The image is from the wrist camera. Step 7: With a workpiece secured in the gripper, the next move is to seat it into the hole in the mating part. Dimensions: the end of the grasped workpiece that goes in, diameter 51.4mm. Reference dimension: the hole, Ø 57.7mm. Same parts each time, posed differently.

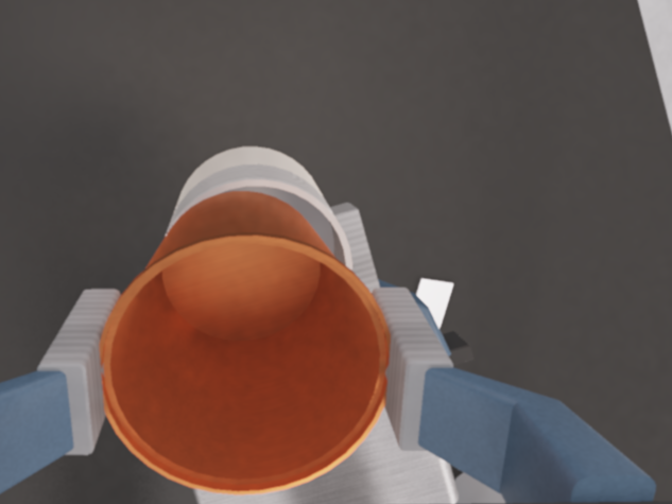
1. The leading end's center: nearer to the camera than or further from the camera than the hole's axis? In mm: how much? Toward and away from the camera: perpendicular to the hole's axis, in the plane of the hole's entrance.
Nearer, 2.4 mm
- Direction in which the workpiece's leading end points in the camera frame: [-0.05, -0.26, 0.96]
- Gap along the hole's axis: 0.9 mm

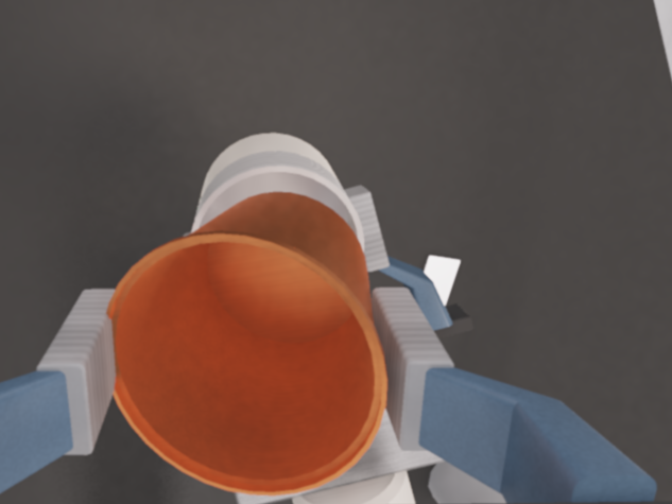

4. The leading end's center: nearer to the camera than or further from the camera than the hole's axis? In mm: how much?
Nearer, 2.9 mm
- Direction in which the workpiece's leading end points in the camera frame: [0.24, -0.26, 0.94]
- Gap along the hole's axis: 22.5 mm
